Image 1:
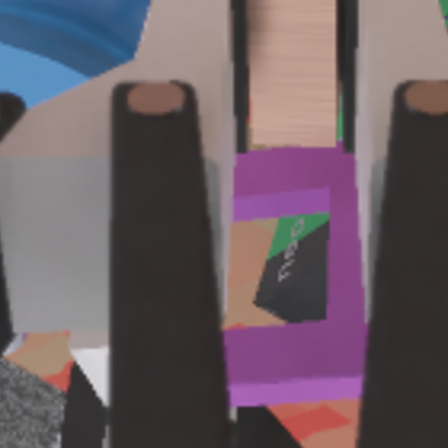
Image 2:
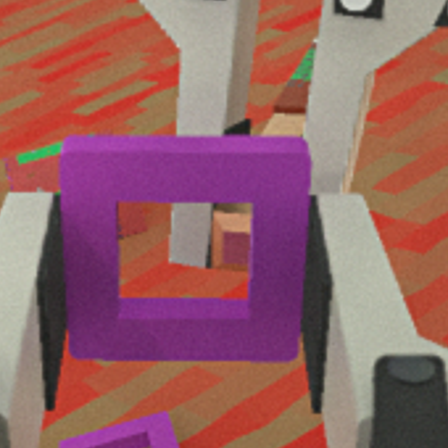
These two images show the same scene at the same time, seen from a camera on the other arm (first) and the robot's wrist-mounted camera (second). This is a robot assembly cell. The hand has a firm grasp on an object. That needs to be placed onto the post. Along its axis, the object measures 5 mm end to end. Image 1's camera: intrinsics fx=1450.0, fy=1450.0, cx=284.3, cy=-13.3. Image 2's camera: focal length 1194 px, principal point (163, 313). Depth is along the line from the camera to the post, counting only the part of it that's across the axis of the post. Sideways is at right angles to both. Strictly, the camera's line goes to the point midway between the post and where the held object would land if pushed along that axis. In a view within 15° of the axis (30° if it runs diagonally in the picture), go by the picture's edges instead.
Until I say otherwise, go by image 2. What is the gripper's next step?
Tilt the object's tail end 15 deg left, pivoting on its leading end. Move the object 7 mm right and 4 mm away from the camera. Then push it straight on.

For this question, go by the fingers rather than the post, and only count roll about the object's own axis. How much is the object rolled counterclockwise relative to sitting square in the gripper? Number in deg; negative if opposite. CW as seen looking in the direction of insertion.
0
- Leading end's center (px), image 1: (255, 258)
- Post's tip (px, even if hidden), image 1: (297, 128)
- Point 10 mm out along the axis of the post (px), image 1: (299, 187)
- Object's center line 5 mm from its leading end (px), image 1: (266, 280)
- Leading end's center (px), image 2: (184, 242)
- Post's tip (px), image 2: (240, 248)
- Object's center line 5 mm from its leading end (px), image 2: (184, 261)
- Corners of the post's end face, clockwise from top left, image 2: (223, 230), (257, 233), (256, 265), (222, 262)
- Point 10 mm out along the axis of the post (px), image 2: (226, 274)
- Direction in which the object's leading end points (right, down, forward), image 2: [0.02, -0.54, 0.84]
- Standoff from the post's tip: 15 mm
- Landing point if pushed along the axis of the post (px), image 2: (209, 204)
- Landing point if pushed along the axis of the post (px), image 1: (250, 169)
